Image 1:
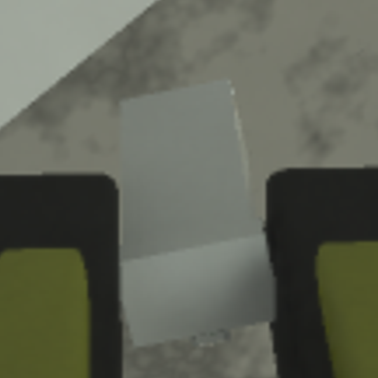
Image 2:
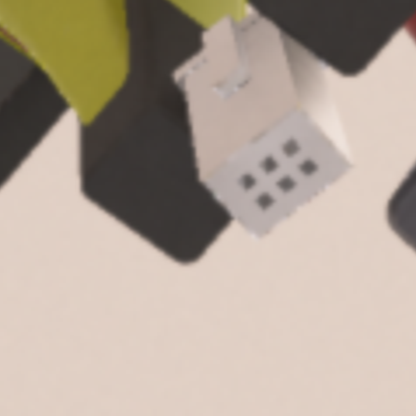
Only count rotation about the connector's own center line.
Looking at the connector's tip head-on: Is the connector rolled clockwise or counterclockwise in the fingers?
Clockwise
